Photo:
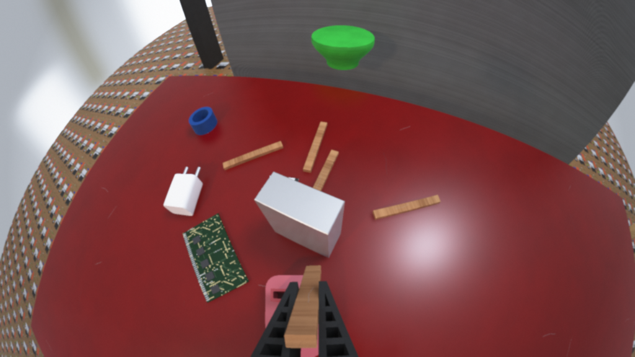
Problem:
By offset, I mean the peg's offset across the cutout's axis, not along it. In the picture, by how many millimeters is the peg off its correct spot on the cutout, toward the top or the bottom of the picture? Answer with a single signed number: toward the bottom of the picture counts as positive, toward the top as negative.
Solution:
-14.4 mm
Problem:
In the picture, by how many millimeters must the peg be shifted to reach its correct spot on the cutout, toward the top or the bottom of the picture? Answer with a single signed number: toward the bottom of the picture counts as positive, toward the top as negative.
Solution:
+14.4 mm
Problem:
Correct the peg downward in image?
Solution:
Yes
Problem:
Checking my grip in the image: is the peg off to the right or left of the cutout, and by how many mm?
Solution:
Right, 26.1 mm
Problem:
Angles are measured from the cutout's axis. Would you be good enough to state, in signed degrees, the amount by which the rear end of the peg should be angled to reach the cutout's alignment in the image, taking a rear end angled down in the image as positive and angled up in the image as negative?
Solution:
-25.5°
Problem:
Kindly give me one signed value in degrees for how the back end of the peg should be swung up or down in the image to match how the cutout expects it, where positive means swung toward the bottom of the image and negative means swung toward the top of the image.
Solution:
-25.5°
